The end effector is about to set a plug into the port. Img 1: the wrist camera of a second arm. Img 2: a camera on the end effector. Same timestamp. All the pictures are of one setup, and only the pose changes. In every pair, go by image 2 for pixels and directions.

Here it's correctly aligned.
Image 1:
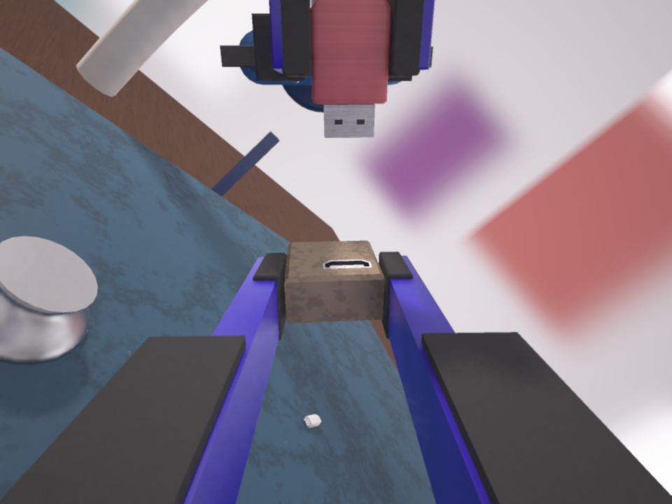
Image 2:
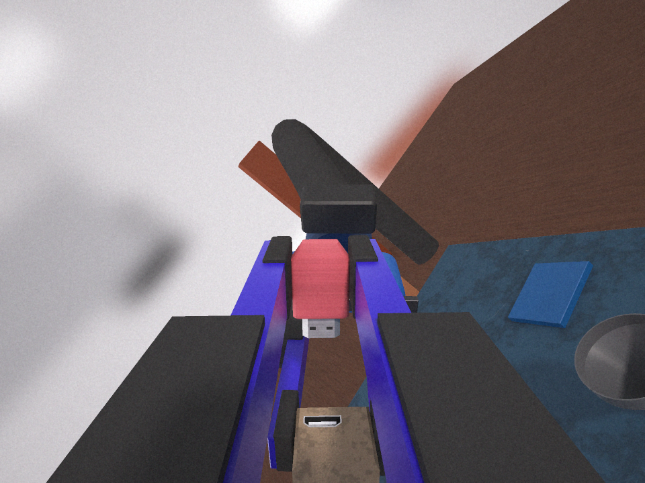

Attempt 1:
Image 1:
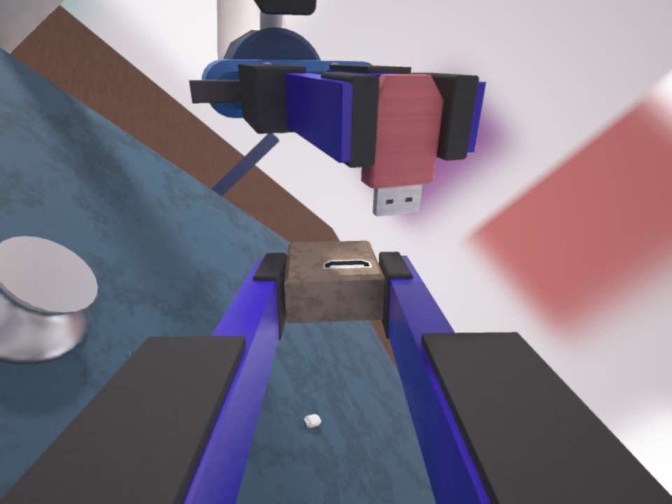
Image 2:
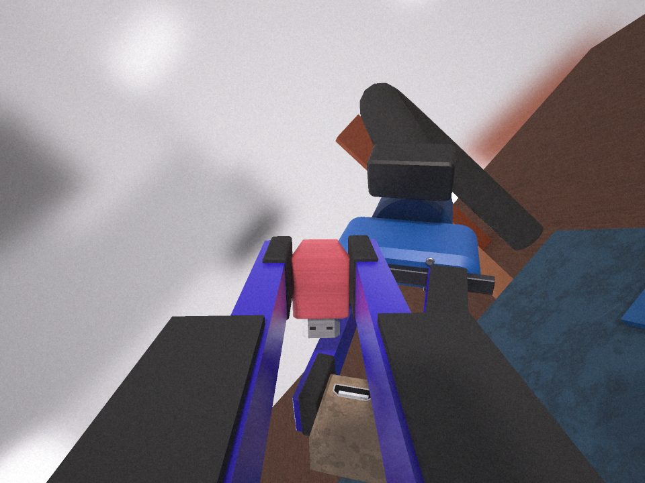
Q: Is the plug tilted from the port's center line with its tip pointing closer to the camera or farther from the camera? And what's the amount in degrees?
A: 3 degrees closer

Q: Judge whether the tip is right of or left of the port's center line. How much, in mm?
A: 12 mm left
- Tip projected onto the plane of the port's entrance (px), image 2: (322, 376)
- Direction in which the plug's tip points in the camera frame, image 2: [0.01, 0.95, 0.30]
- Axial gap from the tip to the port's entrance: 19 mm

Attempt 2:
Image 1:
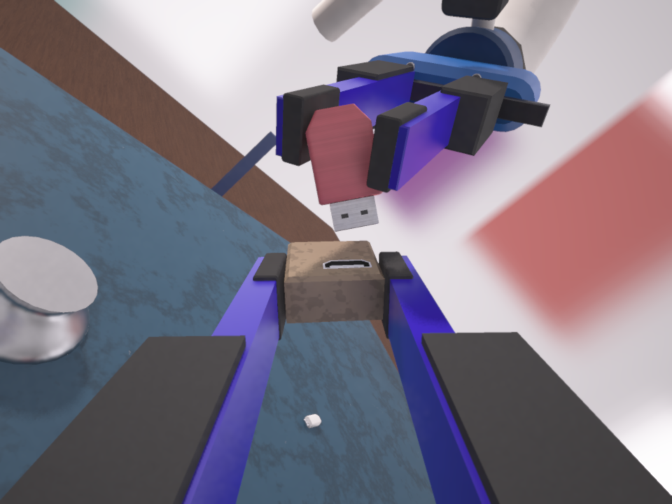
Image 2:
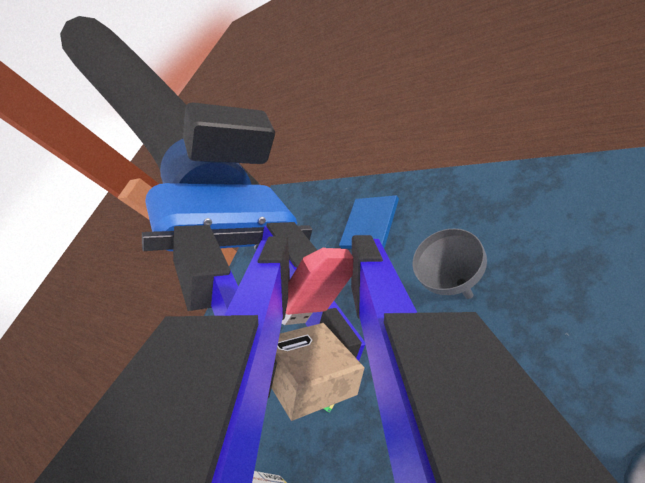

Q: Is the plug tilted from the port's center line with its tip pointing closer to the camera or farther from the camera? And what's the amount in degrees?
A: 11 degrees farther

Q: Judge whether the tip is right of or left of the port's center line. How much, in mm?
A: 2 mm left
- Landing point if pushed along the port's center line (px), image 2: (289, 345)
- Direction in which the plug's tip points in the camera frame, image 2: [-0.45, 0.72, 0.52]
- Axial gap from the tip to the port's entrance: 13 mm

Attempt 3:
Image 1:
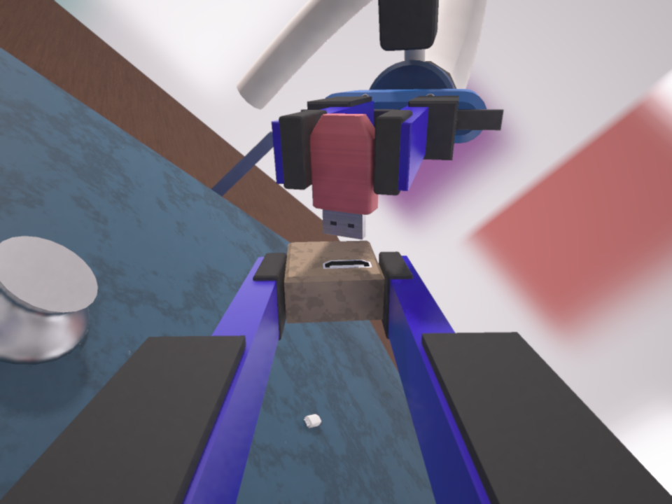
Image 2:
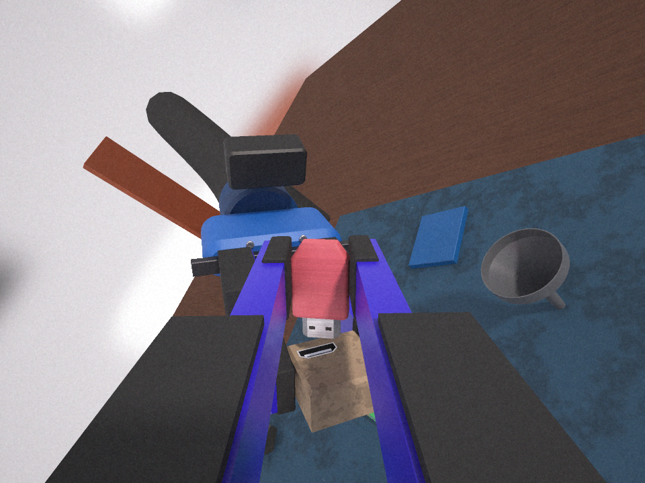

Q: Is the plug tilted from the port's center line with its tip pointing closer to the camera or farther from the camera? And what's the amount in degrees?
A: 1 degree closer

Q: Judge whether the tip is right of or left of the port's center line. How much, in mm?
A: 1 mm right
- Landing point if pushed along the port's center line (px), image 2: (322, 355)
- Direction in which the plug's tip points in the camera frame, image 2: [0.01, 0.95, 0.30]
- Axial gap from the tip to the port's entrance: 9 mm
